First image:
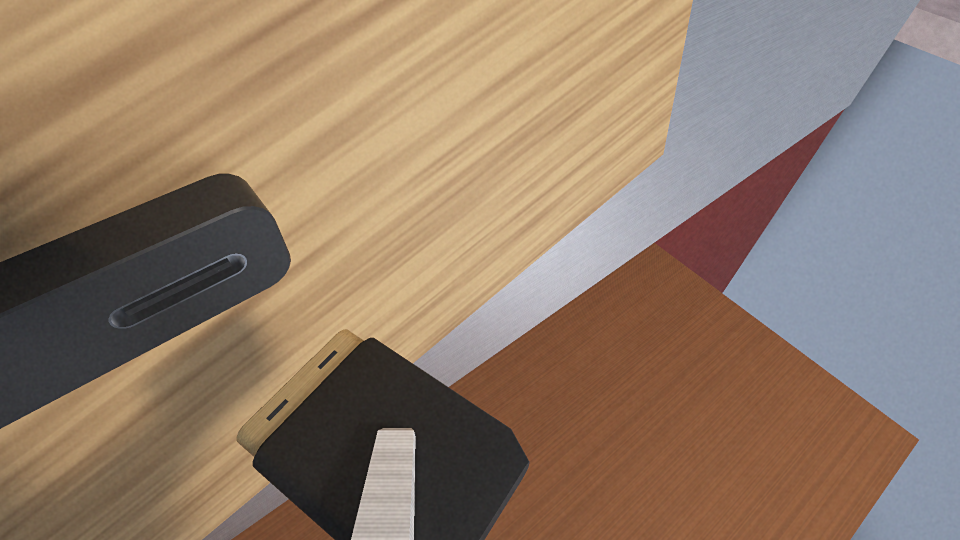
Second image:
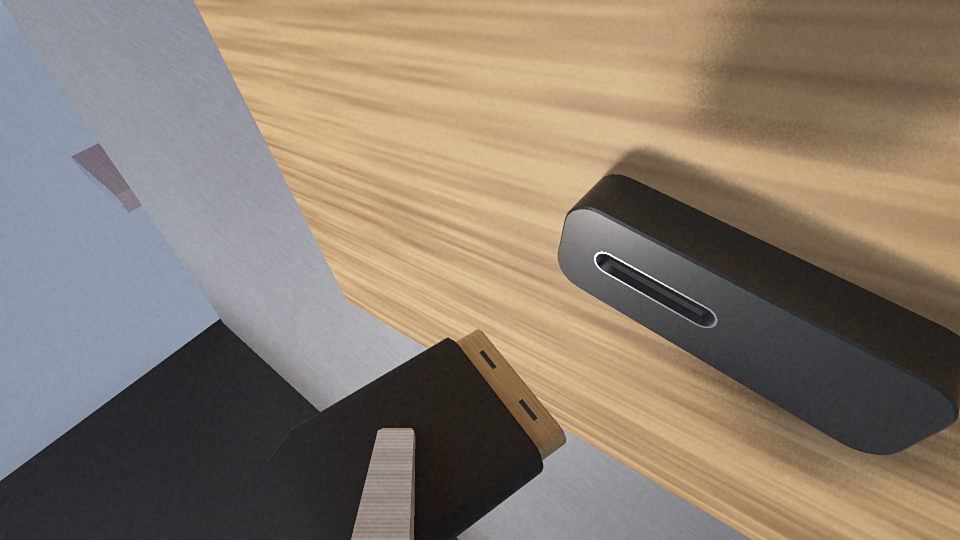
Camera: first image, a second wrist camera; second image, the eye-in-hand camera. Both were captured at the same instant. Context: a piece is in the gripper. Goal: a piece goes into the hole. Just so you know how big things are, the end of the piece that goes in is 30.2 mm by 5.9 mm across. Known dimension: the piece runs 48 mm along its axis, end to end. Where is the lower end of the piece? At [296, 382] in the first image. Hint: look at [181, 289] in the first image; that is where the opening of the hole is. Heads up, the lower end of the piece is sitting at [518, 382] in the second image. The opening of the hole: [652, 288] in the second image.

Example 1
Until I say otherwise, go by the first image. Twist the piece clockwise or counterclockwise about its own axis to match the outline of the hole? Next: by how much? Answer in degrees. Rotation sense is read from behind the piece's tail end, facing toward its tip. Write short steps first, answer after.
Across its tip, its midline runs from [238, 440] to [347, 332]
Matched to the hole, that would run from [237, 440] to [347, 332]
So it's rolled about 0°
So: 0 degrees
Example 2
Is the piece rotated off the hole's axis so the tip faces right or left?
left
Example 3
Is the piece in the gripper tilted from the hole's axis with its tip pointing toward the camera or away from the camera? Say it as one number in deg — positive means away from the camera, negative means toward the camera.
1
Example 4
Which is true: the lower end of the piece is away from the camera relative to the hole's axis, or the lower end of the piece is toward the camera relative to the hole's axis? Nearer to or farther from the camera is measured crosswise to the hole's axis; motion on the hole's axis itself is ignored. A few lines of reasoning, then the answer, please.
The first image: tip at [296, 382], hole at [181, 289]
The second image: tip at [518, 382], hole at [652, 288]
Let g be the gap along the axis, d the offset away from the first image's camera, and s the offset to the right in the first image
s ≈ 10.4 mm
In the first image it looks 26.3 mm out along the axis: 0.7 g + 0.71 d - 0.04 s = 26.3
In the second image it looks 31.0 mm out along the axis: 0.76 g - 0.65 d + 0.05 s = 31.0
Solving: g = 39.2 mm, d = -1.0 mm
So: toward
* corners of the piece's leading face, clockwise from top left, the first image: [232, 435], [344, 324], [350, 338], [243, 446]
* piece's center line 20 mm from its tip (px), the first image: [368, 437]
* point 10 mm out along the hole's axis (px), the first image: [197, 317]
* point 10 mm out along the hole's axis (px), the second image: [632, 316]
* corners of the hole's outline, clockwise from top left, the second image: [599, 249], [718, 315], [708, 329], [594, 265]
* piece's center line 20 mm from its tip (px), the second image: [436, 437]
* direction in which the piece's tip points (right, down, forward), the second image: [0.82, -0.45, 0.36]
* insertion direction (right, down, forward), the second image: [0.63, -0.60, 0.50]
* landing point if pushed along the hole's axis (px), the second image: [612, 268]
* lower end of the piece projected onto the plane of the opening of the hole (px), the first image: [224, 266]
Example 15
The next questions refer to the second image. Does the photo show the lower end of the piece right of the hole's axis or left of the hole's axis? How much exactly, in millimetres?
10.2 mm left
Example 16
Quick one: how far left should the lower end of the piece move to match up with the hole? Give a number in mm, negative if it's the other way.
-10.2
